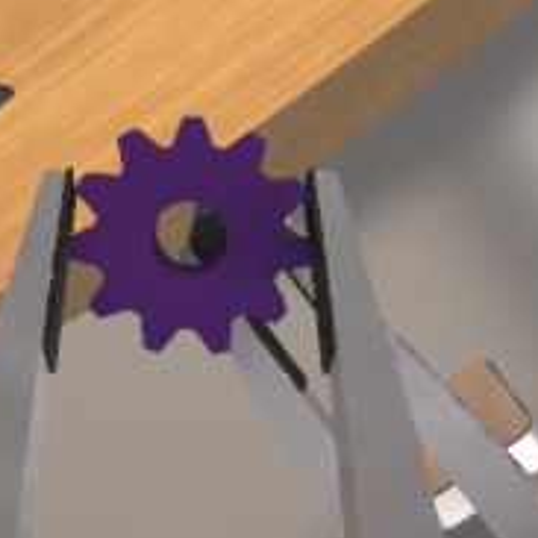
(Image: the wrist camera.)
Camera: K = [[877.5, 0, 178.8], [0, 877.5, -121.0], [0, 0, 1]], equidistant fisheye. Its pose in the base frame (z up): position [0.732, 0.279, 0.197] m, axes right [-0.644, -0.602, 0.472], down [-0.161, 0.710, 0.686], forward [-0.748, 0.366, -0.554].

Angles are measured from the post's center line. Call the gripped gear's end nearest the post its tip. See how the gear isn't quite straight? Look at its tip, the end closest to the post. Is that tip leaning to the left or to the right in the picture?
Left
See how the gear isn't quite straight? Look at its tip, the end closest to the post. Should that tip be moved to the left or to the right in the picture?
Right
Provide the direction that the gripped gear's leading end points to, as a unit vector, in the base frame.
[-0.80, 0.50, -0.33]
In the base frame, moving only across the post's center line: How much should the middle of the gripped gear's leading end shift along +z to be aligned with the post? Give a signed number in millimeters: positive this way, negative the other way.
4
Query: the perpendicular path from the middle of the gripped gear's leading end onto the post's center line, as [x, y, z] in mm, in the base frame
[-2.1, -1.7, 3.7]
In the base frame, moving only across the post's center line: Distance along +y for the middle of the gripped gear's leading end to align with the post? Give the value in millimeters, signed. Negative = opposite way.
-2
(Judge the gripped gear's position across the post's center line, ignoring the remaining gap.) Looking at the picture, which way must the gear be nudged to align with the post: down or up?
Down
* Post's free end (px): (217, 239)
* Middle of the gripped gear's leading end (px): (192, 229)
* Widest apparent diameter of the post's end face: 58 px
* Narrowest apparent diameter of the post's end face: 56 px
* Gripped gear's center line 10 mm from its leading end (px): (189, 238)
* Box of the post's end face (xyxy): [188, 211, 246, 267]
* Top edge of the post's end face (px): (217, 211)
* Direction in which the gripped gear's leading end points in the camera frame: [0.06, 0.26, 0.96]
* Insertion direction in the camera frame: [0.15, 0.26, 0.96]
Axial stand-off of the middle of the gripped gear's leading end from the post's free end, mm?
Can't tell exactly when looking along the axis: probably 0 to 12 mm. A look from the side would settle it.
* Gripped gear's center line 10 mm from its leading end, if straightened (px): (183, 238)
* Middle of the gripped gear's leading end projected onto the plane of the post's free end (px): (193, 228)
